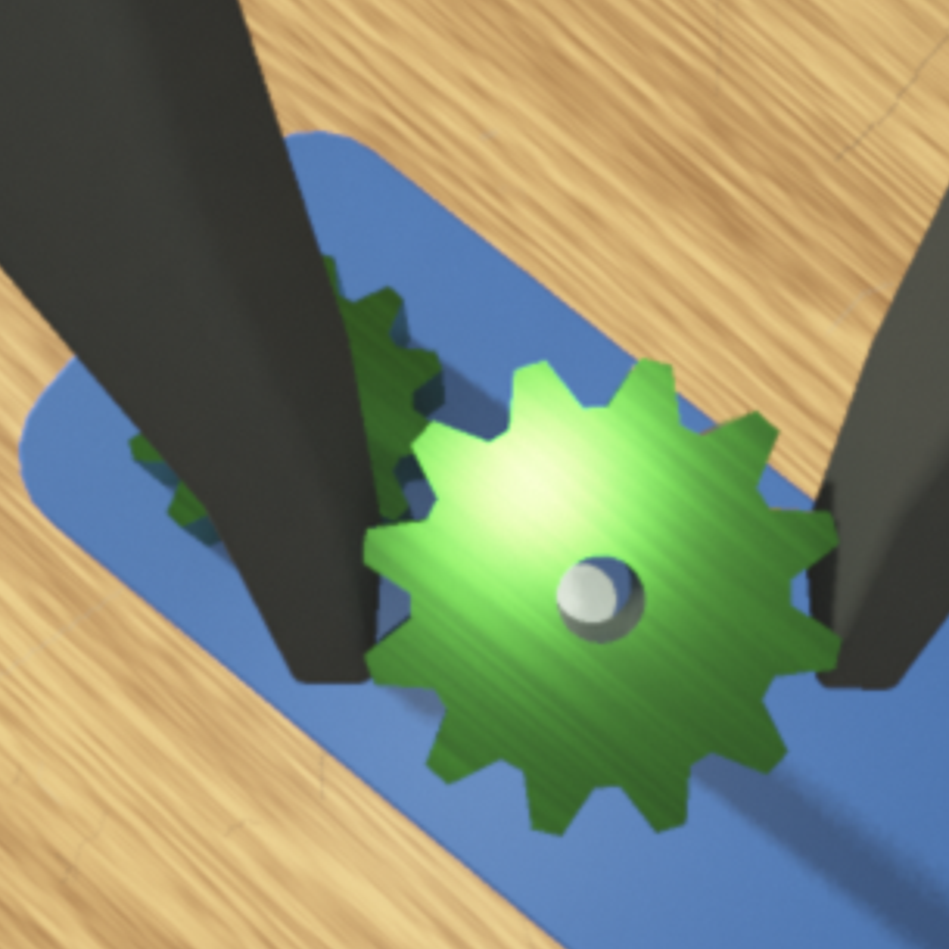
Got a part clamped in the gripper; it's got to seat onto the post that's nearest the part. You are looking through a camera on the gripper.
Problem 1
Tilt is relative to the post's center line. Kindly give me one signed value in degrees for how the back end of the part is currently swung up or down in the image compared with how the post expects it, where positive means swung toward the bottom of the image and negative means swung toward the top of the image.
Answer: +10°
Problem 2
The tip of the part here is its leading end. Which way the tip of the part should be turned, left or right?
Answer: It should be turned to the left.
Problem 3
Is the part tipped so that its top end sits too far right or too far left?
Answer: left
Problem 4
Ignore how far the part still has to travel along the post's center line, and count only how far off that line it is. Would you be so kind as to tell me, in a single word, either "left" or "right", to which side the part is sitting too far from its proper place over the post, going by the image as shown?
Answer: right
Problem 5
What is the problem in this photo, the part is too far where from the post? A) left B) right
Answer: B
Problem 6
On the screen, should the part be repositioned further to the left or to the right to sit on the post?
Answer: It should be repositioned further to the left.
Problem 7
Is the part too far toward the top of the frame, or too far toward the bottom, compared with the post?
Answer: Too far toward the top
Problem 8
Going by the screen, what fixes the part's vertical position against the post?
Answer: Bring it lower
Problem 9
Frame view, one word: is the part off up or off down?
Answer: up
